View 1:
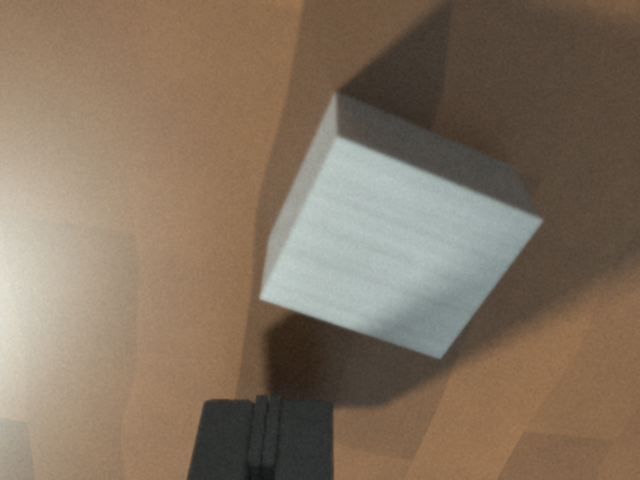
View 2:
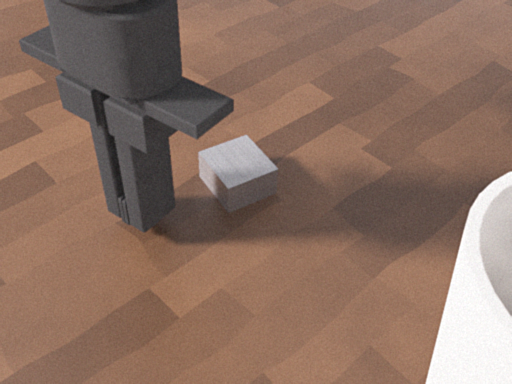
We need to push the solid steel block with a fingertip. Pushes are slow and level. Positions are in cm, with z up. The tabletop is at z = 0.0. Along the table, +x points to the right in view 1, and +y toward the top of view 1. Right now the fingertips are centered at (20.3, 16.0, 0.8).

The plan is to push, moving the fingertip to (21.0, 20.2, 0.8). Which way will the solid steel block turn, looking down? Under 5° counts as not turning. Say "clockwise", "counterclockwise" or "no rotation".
clockwise

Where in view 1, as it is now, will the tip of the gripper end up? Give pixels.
(304, 257)

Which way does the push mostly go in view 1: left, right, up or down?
up

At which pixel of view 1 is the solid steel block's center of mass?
(389, 229)

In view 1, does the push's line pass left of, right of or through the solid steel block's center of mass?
Left of it
